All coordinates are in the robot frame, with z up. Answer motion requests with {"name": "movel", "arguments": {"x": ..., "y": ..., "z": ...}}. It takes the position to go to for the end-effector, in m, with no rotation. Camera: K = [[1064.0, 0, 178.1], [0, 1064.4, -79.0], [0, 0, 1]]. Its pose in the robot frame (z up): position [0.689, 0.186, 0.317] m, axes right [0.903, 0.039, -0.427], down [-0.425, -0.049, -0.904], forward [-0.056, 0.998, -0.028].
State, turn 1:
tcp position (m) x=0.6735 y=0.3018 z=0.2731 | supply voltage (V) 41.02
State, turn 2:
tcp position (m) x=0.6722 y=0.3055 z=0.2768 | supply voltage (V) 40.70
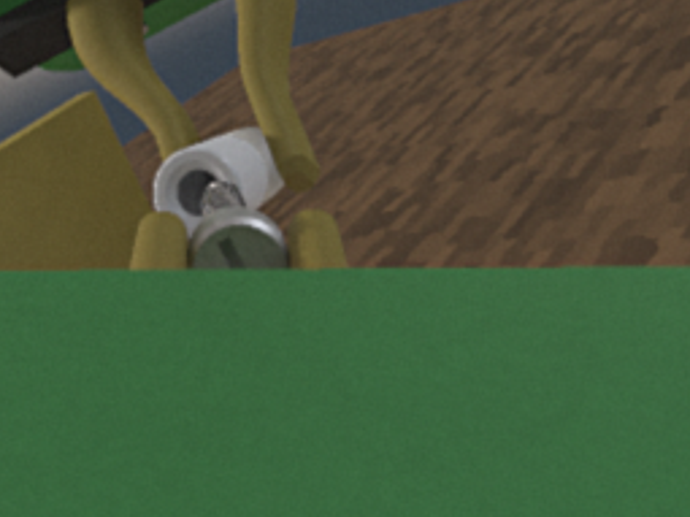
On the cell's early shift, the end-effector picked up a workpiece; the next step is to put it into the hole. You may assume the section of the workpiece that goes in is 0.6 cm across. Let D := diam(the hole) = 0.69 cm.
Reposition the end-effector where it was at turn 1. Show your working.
Now at x=0.6722 y=0.3055 z=0.2768
Move by x=0.0013 y=-0.0037 z=-0.0037
x: 0.6722 + 0.0013 = 0.6735
y: 0.3055 - 0.0037 = 0.3018
z: 0.2768 - 0.0037 = 0.2731
Answer: {"name": "movel", "arguments": {"x": 0.6735, "y": 0.3018, "z": 0.2731}}
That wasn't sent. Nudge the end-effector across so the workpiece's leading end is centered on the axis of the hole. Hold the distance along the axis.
{"name": "movel", "arguments": {"x": 0.6676, "y": 0.3066, "z": 0.2787}}
